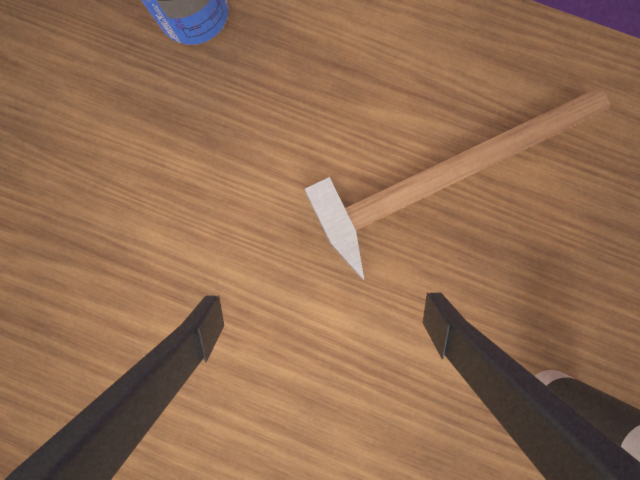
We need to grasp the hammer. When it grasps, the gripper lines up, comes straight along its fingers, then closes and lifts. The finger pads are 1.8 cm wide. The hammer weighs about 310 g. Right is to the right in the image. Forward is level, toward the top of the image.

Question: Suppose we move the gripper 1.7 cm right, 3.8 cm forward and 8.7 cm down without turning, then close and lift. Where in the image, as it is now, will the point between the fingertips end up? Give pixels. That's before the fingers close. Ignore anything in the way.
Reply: (342, 243)

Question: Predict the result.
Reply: It's held firmly, and lifts cleanly.
